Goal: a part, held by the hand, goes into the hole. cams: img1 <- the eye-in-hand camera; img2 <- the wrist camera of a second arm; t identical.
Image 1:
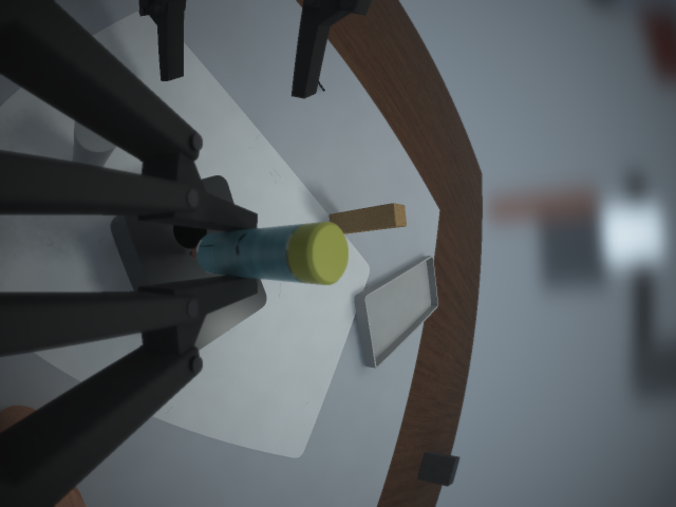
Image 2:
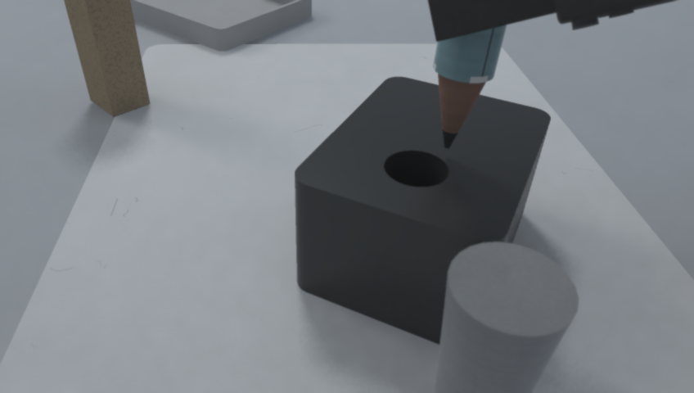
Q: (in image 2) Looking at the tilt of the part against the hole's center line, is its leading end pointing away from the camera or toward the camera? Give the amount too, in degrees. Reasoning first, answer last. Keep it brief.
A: If it were straight, the part would be seen about 59° from end-on
It's seen about 62° from end-on
Its tail end leans 62 - 59 = 3° away from the camera, so its leading end points toward the camera
So: 3° toward
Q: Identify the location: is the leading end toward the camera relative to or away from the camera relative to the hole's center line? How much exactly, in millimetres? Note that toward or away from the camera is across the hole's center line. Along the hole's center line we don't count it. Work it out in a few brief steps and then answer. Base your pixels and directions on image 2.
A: Image 2: leading end at (446, 147), hole at (416, 167)
Image 1: leading end at (191, 253), hole at (190, 229)
Let g be the gap along the axis, d the offset away from image 2's camera, and s the offset to the right in image 2
s ≈ 8.2 mm
In image 2 it looks 7.7 mm out along the axis: 0.83 g + 0.55 d - 0.02 s = 7.7
In image 1 it looks 11.5 mm across the axis (down is positive): 0.95 d + 0.3 s = 11.5
Solving: g = 3.2 mm, d = 9.5 mm
So: 9.5 mm away
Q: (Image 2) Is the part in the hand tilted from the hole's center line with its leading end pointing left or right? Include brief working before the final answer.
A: Leading end at (446, 147)
30 mm back along its center line: (466, 54)
If it were straight, that would be at (462, 56)
The difference has a component of 3.9 px right
At about 3.61 px/mm, that's 3.9 / 3.61 = 1.1 mm
Its tail end leans asin(1.1 / 30) = 2° that way, so its leading end points left
So: Left
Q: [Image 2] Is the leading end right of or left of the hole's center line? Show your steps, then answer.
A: Leading end at (446, 147), hole at (416, 167)
Gap along the axis ≈ 3.1 mm
Pushed straight in, it lands at (445, 155)
Its miss has a component of 26.8 px right
Scale that way ≈ 3.25 px/mm
Offset = 26.8 / 3.25 = 8.2 mm
So: Right
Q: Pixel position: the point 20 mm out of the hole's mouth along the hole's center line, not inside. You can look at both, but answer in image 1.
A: (207, 224)
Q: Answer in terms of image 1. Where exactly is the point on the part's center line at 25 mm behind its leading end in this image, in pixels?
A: (213, 253)
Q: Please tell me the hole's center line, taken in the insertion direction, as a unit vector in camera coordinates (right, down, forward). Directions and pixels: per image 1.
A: [-0.78, 0.06, 0.62]
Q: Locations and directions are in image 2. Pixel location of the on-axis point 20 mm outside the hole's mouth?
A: (424, 109)
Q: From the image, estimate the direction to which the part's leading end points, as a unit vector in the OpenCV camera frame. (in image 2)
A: [-0.08, 0.82, 0.57]
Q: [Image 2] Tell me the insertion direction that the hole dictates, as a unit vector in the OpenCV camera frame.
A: [-0.04, 0.80, 0.60]
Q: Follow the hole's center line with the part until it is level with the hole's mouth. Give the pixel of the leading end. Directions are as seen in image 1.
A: (188, 253)
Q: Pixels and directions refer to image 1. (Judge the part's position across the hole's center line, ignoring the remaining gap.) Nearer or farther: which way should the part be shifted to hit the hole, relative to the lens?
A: Farther
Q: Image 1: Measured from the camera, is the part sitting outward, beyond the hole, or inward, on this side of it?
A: Inward
